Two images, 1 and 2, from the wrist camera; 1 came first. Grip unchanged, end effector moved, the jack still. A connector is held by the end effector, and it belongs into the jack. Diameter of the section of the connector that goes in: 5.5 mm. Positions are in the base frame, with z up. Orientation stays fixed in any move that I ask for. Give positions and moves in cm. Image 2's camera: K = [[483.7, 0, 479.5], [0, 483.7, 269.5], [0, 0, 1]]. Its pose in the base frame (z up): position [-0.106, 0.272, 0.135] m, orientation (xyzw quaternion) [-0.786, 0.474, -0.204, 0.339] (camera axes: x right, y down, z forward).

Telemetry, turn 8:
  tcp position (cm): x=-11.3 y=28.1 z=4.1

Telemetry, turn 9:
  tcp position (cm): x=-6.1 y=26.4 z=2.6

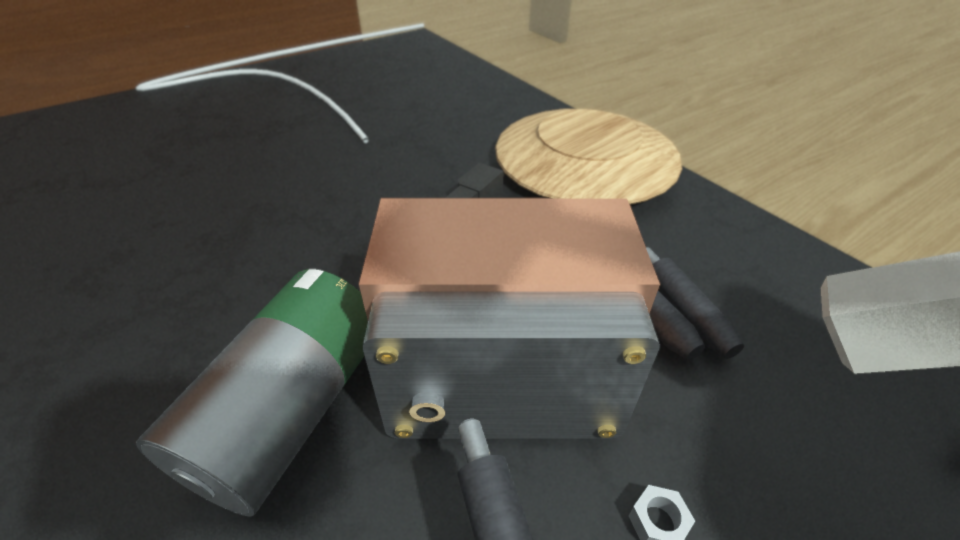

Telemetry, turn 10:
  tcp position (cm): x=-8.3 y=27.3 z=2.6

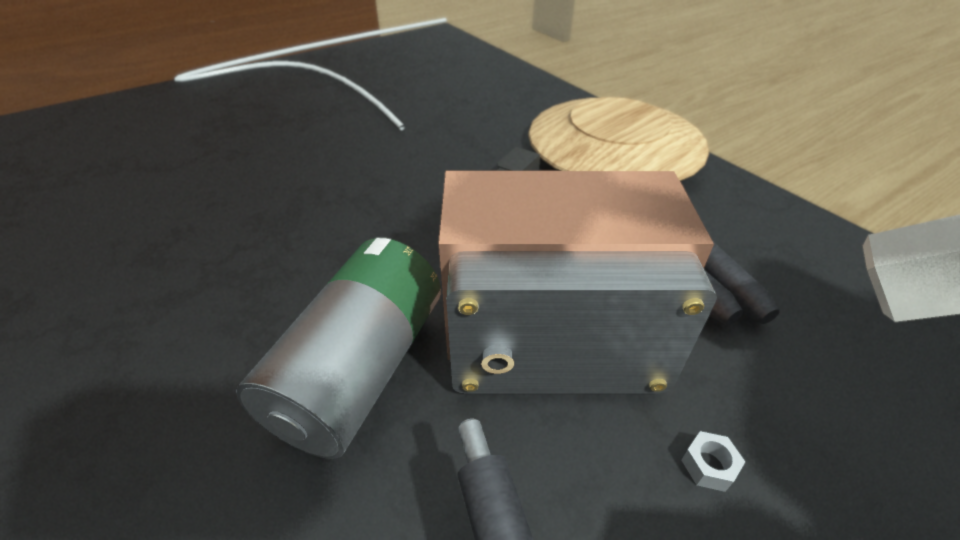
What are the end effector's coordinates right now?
x=-8.3 y=27.3 z=2.6
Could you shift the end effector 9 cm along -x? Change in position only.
x=-9.0 y=0.0 z=0.0
